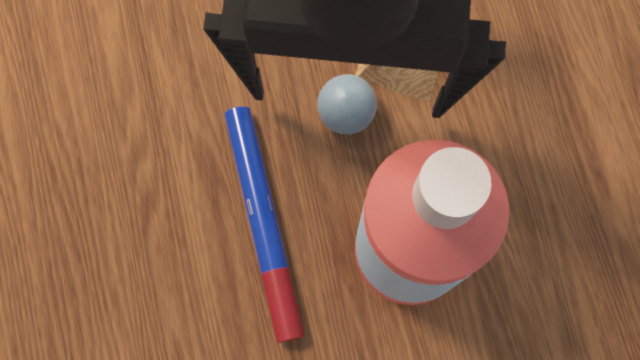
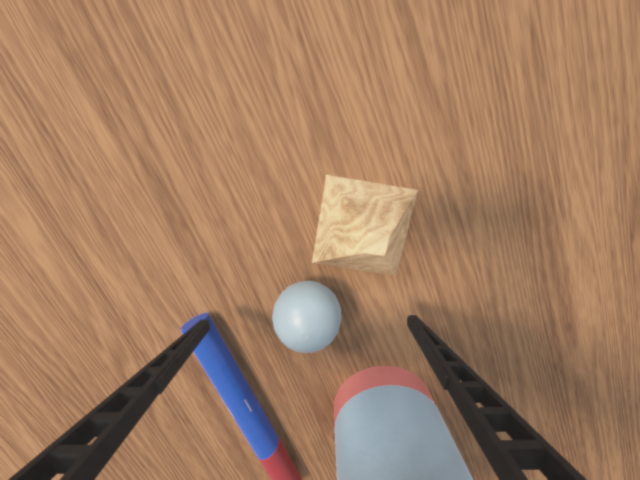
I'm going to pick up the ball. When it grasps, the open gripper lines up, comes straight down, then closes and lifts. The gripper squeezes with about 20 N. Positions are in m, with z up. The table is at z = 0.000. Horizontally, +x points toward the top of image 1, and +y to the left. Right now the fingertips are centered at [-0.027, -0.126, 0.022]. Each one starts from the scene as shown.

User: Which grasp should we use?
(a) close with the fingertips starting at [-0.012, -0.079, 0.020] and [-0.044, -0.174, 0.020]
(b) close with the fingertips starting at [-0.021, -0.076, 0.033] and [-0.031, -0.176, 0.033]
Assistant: (a)

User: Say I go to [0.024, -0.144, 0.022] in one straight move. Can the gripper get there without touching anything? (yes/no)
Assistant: yes

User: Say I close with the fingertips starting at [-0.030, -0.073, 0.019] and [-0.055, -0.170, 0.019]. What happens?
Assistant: It slips out as the fingers close.

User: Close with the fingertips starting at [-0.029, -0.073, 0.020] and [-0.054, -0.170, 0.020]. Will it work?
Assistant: No.

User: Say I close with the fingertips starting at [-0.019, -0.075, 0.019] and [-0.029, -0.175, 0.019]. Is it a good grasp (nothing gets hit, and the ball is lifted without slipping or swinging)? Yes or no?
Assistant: Yes

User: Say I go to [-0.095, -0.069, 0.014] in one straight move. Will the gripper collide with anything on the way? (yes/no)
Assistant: yes

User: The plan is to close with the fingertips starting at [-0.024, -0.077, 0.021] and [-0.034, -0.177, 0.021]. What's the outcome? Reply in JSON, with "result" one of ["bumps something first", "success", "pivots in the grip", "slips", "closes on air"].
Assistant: {"result": "success"}
